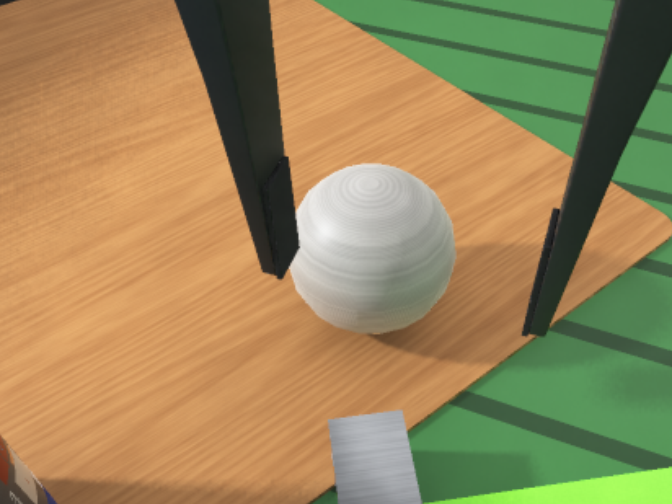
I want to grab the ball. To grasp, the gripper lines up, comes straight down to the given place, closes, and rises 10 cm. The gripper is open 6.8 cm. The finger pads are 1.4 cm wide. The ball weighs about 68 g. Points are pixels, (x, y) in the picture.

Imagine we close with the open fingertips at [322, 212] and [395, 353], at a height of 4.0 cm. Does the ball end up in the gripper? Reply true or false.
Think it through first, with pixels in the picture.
Way in: a finger hits the ball at [337, 173].
Answer: false
